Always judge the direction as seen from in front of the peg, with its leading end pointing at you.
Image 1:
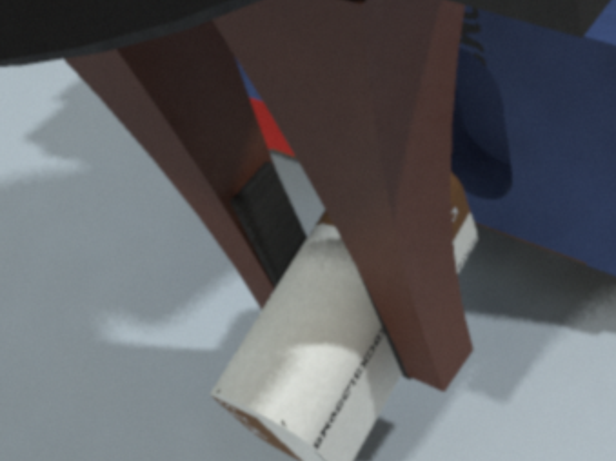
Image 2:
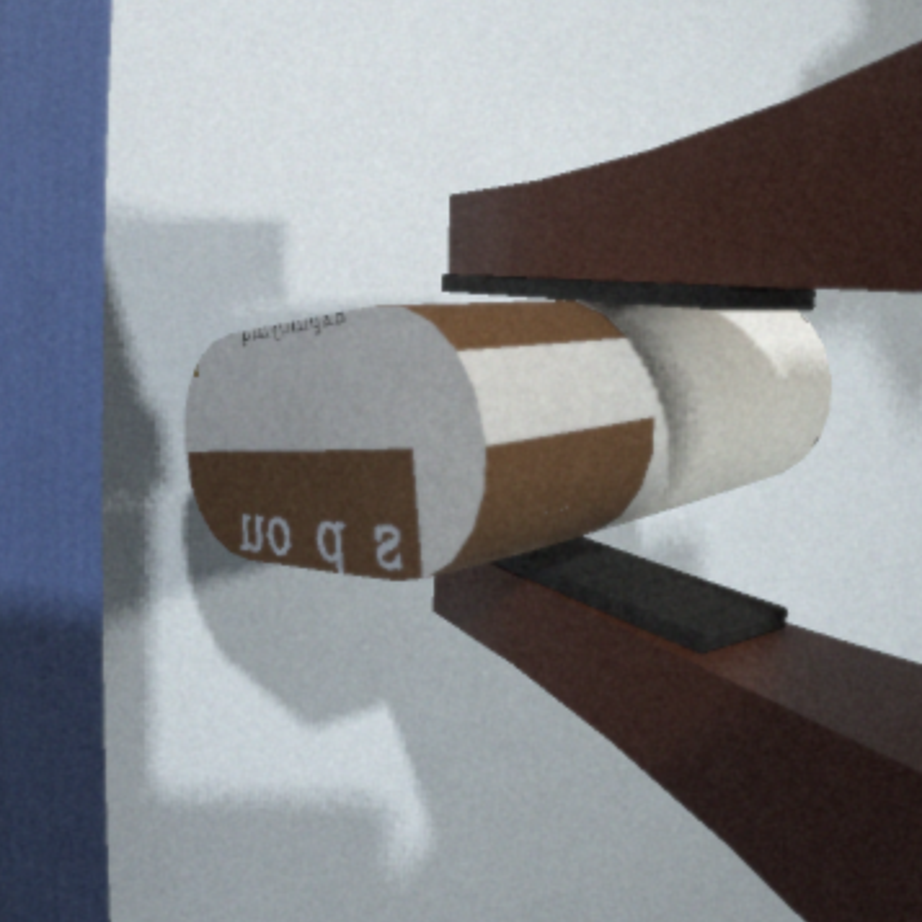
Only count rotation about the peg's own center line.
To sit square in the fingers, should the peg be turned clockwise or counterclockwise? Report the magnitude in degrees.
9.9° clockwise
